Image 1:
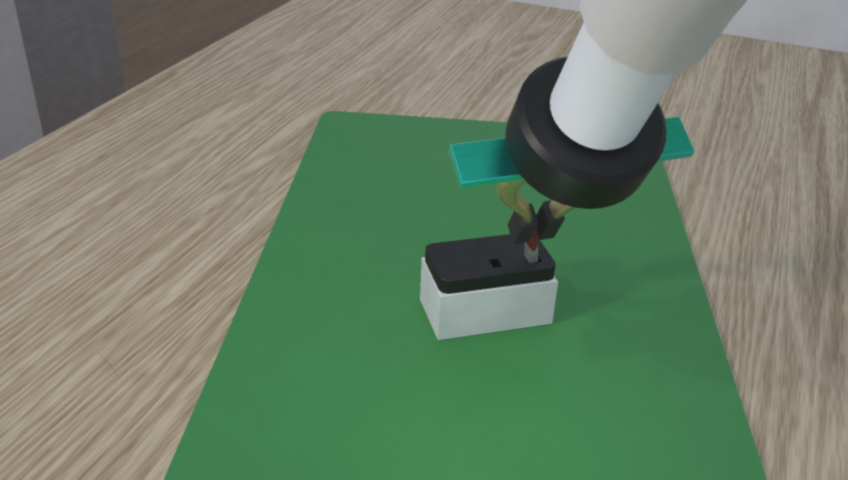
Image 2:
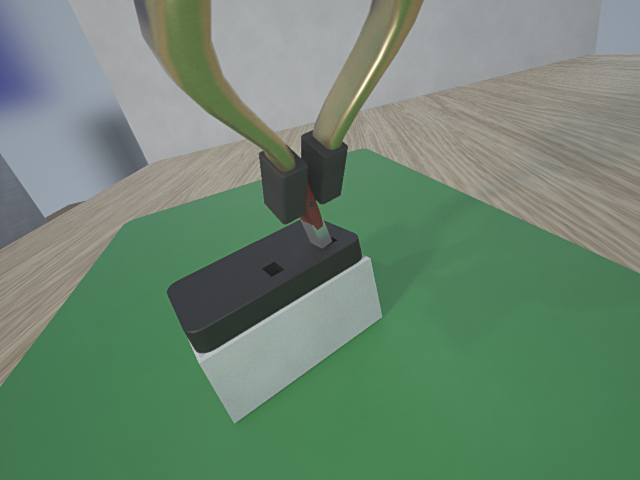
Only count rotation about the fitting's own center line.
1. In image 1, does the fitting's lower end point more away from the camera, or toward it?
away
